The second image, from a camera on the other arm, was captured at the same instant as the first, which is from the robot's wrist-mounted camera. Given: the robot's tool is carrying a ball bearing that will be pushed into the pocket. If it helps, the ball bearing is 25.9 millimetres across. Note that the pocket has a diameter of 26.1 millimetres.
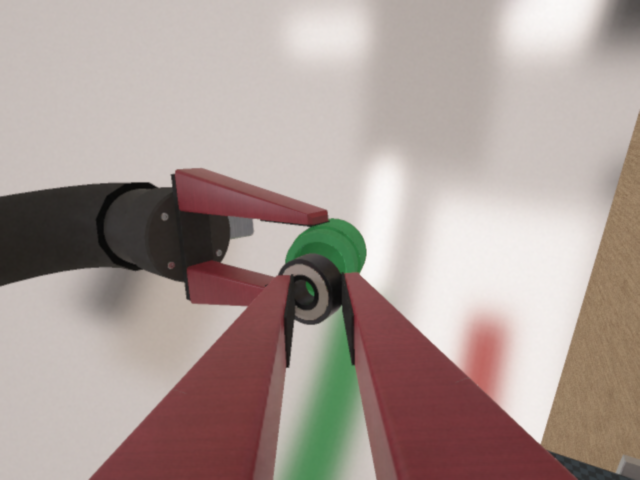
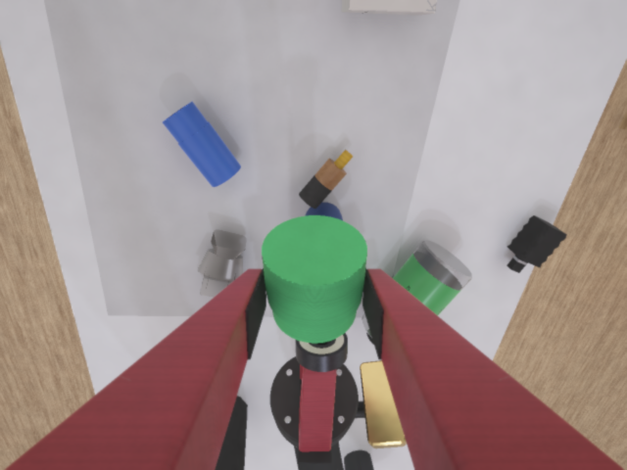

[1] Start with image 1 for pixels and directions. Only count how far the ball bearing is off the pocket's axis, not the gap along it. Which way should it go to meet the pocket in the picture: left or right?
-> Left

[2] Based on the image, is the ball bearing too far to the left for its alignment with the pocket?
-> No

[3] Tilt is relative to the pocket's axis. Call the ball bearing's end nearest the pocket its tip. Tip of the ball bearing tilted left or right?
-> Right

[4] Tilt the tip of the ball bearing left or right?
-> Left

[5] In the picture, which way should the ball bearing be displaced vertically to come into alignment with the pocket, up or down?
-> Down

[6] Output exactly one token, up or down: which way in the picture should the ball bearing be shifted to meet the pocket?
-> down
